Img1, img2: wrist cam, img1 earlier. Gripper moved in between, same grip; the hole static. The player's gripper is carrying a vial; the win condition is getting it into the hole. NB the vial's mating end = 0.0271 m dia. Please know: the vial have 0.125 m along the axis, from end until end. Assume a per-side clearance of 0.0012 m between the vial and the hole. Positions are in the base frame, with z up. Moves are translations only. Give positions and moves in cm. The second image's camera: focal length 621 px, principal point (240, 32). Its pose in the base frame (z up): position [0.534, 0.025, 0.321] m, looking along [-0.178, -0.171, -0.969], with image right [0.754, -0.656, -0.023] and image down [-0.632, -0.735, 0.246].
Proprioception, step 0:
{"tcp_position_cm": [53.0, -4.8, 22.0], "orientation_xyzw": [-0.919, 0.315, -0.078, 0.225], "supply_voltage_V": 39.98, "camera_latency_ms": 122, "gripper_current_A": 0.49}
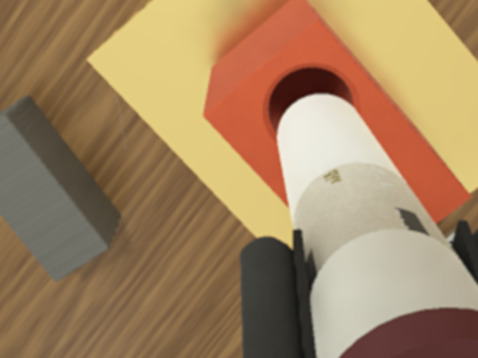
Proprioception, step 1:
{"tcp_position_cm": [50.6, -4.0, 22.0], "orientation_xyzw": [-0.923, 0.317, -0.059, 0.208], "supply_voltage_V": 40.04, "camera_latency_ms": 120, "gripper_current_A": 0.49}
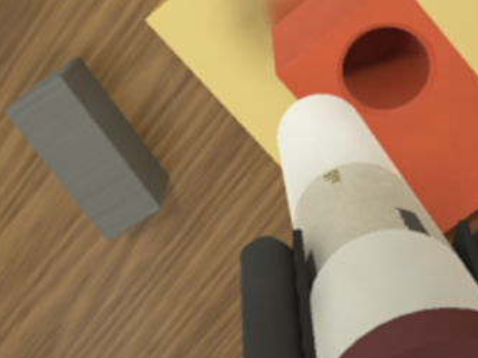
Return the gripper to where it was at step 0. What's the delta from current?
[2.4, -0.8, 0.0]
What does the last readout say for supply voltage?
40.04 V
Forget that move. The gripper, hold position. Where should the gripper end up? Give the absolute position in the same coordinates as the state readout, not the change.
[50.6, -4.0, 22.0]
